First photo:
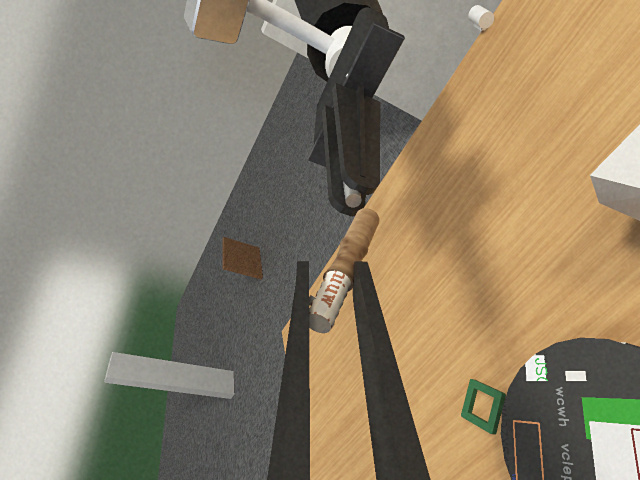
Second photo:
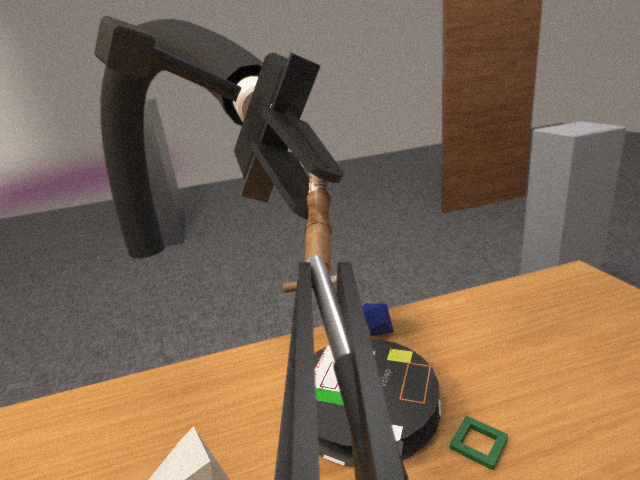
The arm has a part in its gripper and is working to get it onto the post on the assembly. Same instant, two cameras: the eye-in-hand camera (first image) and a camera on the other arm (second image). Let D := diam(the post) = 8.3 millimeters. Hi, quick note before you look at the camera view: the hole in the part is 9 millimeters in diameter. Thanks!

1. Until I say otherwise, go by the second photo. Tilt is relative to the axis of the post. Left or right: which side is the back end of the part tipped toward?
Right
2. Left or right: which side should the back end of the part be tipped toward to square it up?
Left
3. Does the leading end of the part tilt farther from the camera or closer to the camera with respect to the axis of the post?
farther
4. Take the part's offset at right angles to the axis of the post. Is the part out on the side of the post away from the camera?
Yes
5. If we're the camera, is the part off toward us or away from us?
away from us
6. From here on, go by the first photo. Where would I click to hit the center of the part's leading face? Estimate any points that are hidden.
(367, 218)
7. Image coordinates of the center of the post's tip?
(353, 200)
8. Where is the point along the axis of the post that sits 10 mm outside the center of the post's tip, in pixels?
(355, 211)
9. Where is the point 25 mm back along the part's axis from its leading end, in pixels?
(353, 247)
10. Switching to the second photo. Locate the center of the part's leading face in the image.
(317, 269)
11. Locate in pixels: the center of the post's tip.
(315, 263)
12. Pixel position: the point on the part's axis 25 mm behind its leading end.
(318, 230)
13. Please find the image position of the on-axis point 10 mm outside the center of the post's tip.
(311, 251)
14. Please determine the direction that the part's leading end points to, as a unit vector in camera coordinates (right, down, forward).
[-0.01, 0.76, -0.65]
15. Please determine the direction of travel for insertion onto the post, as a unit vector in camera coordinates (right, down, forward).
[0.19, 0.50, -0.85]
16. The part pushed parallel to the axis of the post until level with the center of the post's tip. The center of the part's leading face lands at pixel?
(320, 278)
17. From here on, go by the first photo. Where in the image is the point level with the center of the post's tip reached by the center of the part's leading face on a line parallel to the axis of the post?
(366, 210)
